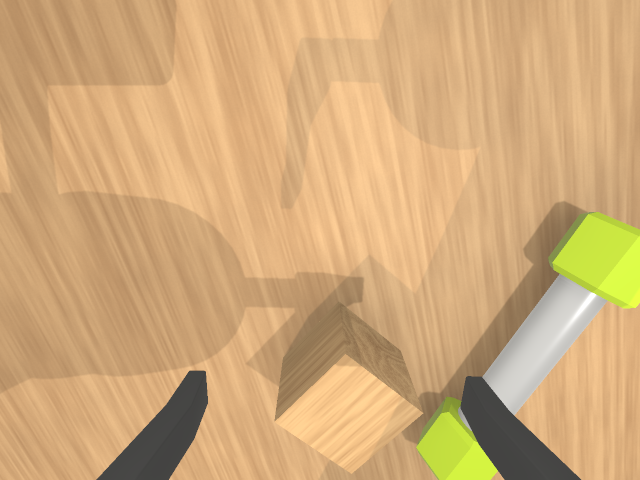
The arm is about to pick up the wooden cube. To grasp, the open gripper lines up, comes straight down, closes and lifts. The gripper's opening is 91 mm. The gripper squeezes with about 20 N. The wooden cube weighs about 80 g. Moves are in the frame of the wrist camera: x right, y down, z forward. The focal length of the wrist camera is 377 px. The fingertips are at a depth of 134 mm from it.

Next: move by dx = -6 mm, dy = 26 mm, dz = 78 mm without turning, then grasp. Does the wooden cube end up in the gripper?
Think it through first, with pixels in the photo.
Open fingertips: (237, 380) and (399, 383)
Their height above the table: 21 mm
Way in: a finger hits the wooden cube at (422, 412).
Answer: No.
